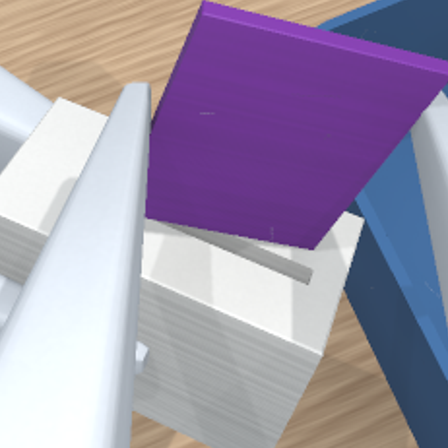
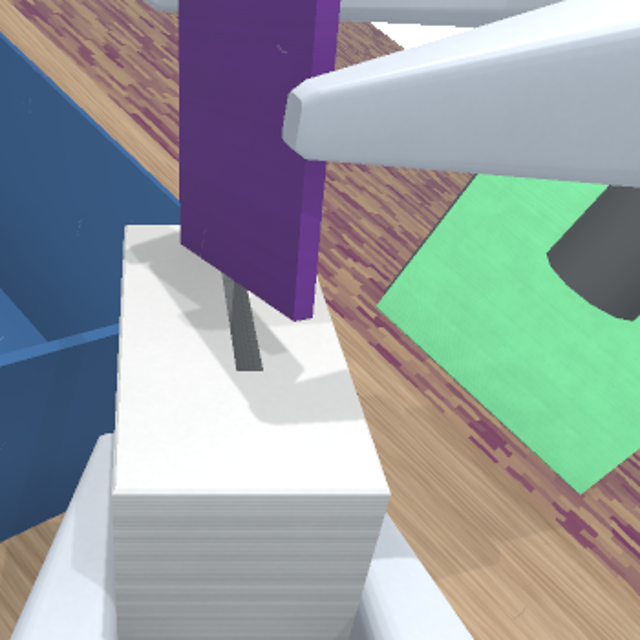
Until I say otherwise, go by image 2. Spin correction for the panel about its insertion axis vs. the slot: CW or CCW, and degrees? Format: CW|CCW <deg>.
CW 21
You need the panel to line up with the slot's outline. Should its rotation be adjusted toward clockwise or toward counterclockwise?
It should be adjusted toward clockwise.
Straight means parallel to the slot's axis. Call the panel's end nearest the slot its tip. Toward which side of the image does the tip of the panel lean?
Right
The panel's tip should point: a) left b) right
a
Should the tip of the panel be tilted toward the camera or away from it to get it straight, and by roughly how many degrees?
Away from the camera, 9°
